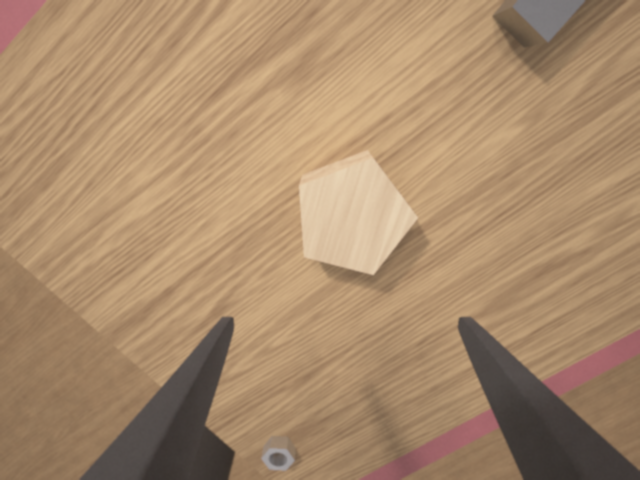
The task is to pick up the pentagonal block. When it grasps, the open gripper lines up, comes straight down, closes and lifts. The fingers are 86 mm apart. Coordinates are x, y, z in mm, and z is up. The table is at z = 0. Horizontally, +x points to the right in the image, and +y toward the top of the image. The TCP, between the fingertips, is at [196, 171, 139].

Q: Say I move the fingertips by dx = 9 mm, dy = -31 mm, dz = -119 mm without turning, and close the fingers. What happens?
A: A finger catches its edge, and pushes it aside.

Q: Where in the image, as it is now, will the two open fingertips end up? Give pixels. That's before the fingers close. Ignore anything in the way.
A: [287, 267] and [411, 267]

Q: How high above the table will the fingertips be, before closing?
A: 20 mm

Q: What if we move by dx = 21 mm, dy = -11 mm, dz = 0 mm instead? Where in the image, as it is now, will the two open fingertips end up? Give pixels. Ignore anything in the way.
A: [289, 347] and [508, 347]

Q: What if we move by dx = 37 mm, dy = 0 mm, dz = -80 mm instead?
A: [329, 246] and [479, 245]
